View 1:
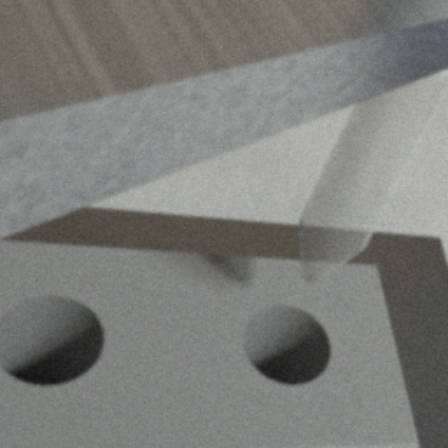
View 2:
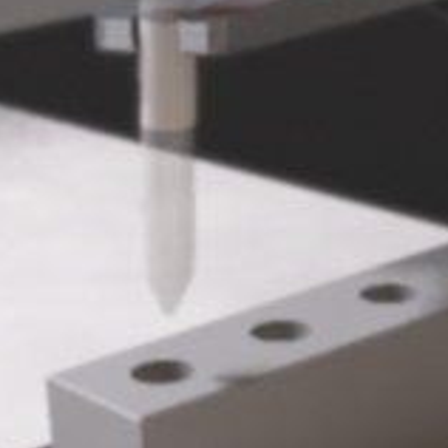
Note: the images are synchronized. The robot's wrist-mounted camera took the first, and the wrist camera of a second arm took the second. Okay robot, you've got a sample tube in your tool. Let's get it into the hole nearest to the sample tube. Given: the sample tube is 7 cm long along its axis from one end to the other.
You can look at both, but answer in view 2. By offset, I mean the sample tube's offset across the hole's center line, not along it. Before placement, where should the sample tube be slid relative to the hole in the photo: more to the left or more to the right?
It should be slid more to the left.
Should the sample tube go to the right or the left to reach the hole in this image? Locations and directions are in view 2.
The left
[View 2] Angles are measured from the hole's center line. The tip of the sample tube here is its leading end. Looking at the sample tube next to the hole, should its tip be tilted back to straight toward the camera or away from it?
Its tip should be tilted back toward the camera.
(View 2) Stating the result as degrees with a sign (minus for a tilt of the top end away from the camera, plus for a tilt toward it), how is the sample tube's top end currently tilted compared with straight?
+5.1°
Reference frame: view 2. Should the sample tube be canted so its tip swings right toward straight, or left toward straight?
Right
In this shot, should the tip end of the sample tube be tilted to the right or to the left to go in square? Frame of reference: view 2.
It should be tilted to the right.
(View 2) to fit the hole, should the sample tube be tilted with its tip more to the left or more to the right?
right
